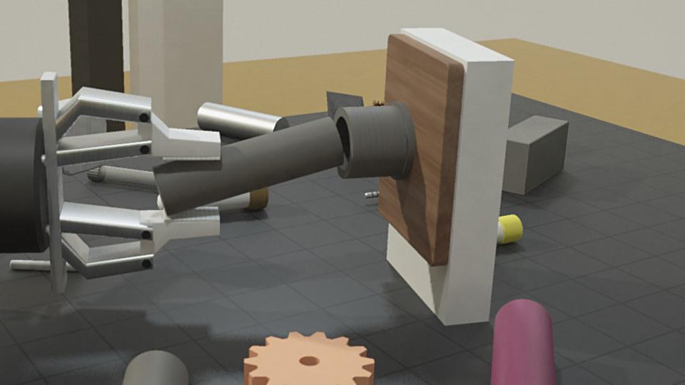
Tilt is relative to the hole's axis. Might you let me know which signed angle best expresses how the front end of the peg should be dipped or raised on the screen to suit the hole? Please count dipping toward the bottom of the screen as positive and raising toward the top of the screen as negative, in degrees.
+13°

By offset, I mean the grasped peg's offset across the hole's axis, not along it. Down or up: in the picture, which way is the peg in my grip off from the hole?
up

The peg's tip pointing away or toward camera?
toward

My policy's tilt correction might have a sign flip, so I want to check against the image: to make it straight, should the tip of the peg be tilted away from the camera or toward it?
The tip should be tilted away from the camera.
